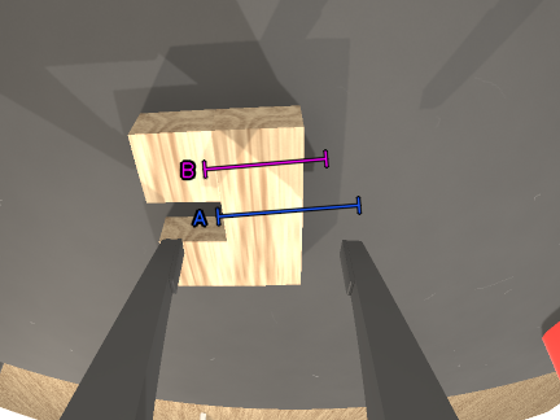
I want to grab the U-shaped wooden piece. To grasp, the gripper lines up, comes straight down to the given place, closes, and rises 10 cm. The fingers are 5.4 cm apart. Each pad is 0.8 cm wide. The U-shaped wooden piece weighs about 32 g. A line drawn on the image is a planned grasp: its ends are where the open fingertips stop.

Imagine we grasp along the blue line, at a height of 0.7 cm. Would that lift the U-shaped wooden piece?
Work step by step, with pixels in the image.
Open fingertips: [218, 216] and [358, 205]
Way in: clear.
The fingers overlap it by 0.7 cm from their tips.
Width at the pads: 2.8 cm
Once gripped, the pads press on it head-on.
Weight: about 32 g
Center of mass: [232, 209], 1.3 cm horizontally from the middle of where it's gripped
The pads can hold that.
Answer: Yes.
